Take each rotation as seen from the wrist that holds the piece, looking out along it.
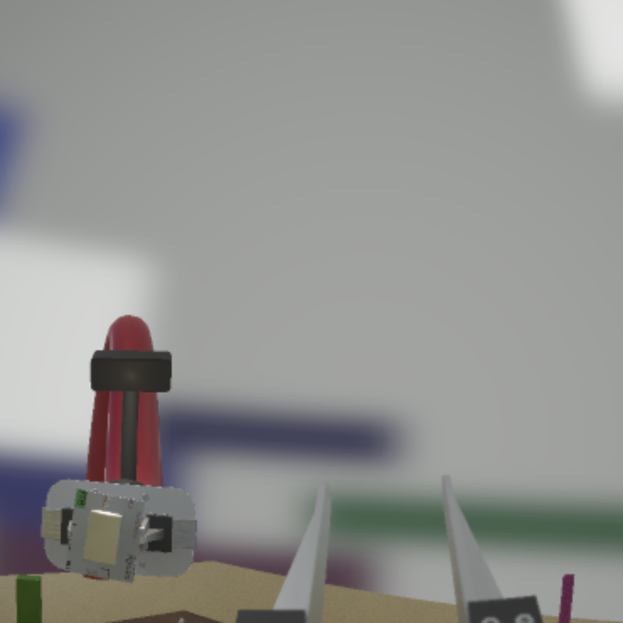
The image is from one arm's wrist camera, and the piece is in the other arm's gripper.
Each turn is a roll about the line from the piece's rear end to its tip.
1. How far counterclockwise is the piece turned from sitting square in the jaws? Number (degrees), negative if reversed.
6
